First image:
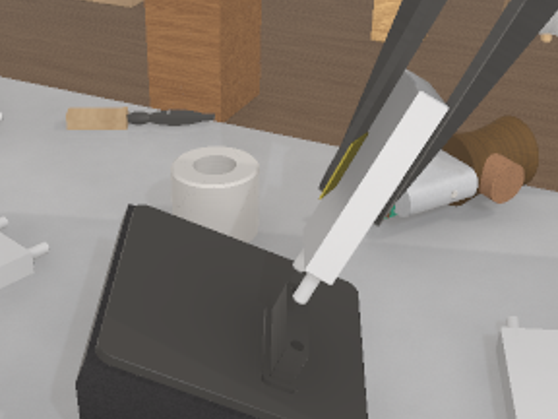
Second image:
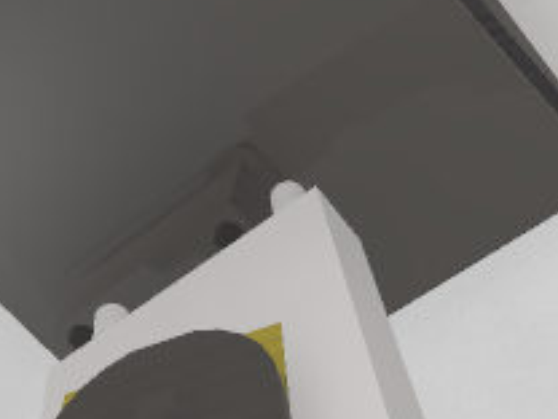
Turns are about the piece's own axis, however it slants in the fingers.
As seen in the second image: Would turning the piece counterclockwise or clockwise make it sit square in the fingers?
clockwise
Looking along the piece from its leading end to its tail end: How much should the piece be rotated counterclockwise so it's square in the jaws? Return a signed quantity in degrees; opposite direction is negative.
+15
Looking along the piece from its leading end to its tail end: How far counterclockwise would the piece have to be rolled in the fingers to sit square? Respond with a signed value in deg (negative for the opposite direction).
+15
